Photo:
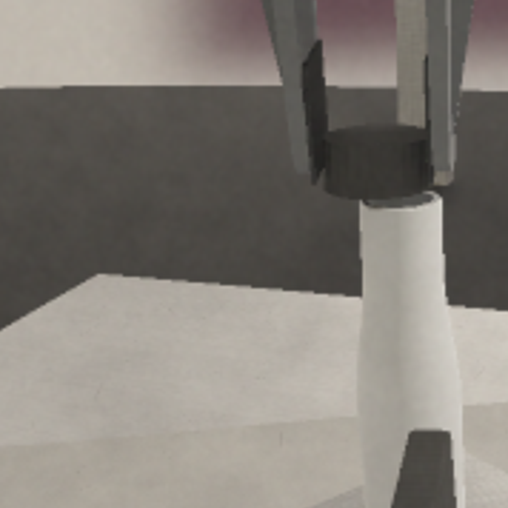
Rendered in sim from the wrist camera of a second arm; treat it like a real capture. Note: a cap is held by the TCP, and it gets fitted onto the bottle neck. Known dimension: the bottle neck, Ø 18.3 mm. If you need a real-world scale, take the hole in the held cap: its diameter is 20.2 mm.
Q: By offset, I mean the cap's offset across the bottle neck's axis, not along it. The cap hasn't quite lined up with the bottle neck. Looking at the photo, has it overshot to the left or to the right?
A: It has overshot to the left.
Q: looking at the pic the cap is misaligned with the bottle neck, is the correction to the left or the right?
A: to the right
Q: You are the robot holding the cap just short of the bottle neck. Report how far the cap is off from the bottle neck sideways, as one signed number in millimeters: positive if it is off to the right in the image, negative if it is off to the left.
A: -4.6 mm
